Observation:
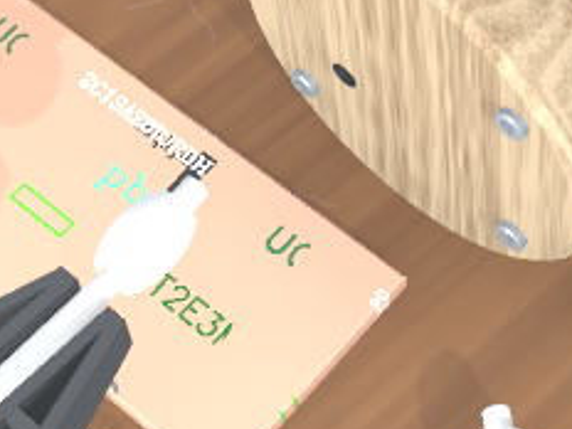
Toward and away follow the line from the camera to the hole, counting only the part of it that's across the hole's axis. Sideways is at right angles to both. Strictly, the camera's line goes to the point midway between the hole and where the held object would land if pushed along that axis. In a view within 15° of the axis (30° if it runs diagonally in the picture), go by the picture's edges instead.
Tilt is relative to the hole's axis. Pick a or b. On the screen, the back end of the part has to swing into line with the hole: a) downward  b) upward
b
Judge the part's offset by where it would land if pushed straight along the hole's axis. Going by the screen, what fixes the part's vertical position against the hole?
Bring it lower
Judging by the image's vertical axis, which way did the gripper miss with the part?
Up
